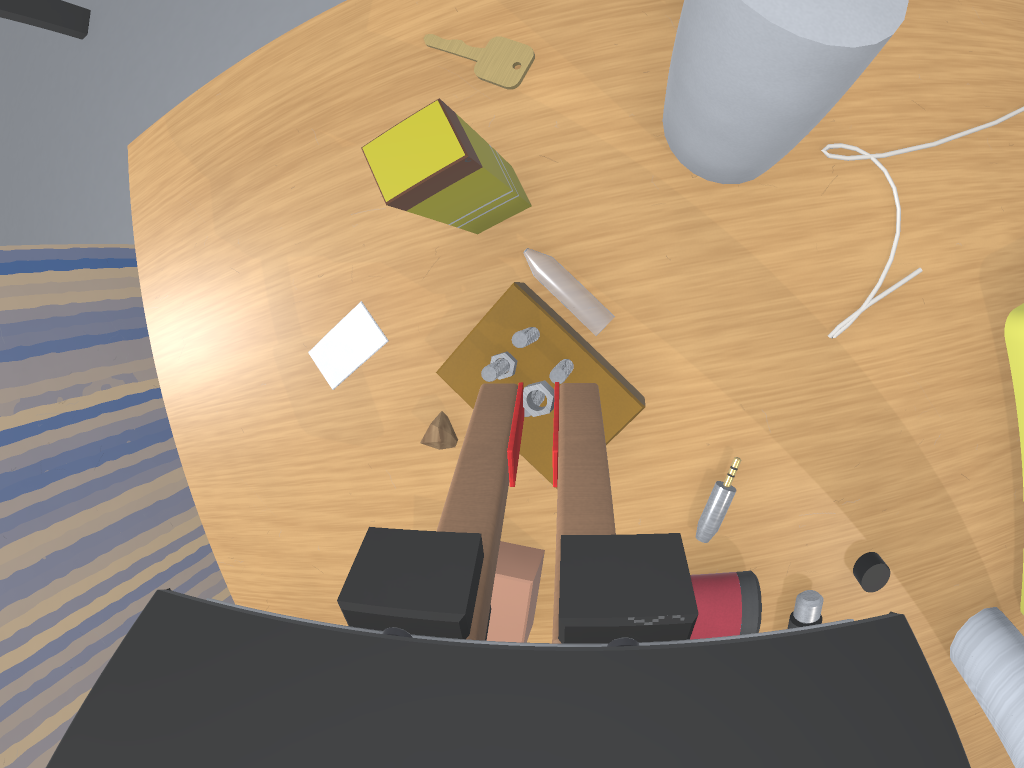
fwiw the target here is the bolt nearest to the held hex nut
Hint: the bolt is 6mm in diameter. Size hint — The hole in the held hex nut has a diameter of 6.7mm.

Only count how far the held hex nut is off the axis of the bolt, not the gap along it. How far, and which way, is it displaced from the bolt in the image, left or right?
3 mm left
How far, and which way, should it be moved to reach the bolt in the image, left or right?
3 mm right
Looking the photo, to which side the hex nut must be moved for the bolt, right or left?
Right
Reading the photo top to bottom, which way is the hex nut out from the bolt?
Toward the bottom
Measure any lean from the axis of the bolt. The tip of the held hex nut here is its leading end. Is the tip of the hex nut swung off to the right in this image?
Yes.
